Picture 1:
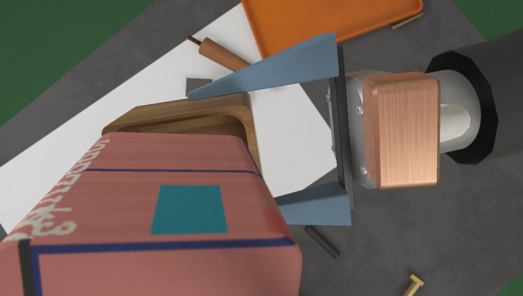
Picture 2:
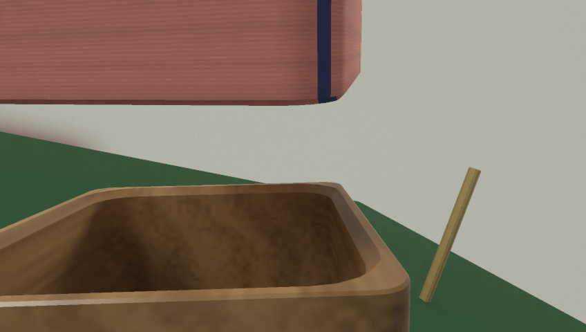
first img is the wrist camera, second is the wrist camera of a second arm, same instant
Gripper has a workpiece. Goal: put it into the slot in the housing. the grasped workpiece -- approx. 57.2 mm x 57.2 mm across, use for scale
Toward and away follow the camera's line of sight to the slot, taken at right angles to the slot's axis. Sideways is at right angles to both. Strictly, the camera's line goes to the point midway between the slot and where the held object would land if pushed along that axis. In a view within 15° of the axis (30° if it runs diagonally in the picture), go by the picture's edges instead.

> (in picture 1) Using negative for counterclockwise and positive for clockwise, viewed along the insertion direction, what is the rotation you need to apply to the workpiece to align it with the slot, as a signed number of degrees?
-13°

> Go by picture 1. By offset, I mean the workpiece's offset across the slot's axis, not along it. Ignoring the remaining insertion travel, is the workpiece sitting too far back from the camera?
No.

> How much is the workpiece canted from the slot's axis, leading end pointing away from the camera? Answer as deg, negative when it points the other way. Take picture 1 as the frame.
+4

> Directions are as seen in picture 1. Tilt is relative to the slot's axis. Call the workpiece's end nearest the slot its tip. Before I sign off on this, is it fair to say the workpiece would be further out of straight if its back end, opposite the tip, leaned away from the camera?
No

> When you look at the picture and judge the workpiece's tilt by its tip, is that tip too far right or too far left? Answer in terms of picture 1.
The tip is too far left.

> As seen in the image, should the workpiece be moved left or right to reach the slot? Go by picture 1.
Right
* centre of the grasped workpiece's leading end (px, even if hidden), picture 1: [174, 201]
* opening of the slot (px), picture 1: [189, 184]
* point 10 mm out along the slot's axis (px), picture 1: [186, 193]
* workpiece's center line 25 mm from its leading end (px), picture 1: [170, 233]
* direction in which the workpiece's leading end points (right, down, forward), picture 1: [-0.18, -0.28, 0.94]
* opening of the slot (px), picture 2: [190, 217]
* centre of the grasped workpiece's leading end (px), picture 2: [205, 84]
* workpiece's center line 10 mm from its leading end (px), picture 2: [200, 29]
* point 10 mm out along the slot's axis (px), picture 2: [187, 167]
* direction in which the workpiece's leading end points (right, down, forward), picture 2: [0.02, 0.96, 0.28]
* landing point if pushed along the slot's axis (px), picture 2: [212, 214]
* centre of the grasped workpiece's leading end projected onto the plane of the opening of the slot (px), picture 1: [184, 177]

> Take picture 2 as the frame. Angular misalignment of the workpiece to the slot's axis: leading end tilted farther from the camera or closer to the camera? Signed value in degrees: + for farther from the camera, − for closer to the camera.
+8

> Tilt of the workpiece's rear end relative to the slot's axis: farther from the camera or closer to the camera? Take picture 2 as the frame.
closer
